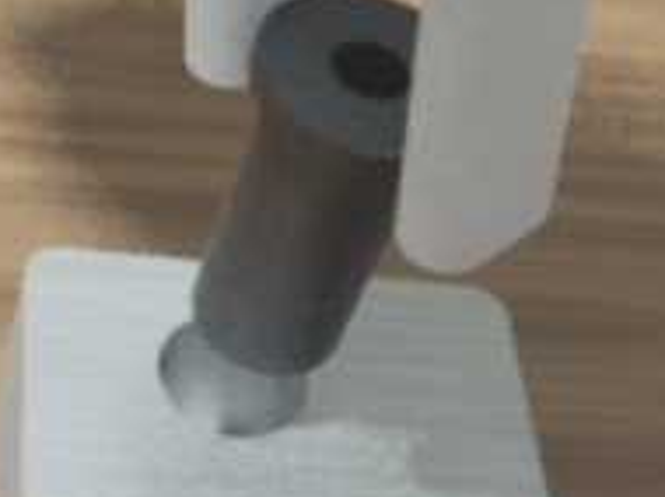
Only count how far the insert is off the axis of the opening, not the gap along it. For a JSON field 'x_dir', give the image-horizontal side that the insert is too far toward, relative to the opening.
right
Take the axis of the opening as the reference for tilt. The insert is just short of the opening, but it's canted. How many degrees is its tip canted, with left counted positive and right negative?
+2°
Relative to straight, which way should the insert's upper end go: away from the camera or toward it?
Its upper end should go away from the camera.
